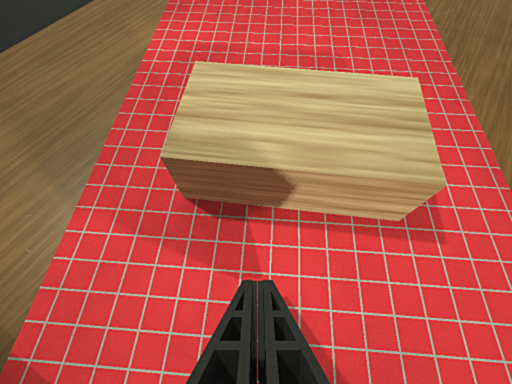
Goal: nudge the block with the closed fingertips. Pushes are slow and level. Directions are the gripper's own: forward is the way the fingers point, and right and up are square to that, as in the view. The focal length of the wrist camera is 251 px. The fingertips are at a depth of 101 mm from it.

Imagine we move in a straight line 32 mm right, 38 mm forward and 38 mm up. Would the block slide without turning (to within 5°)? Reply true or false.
false
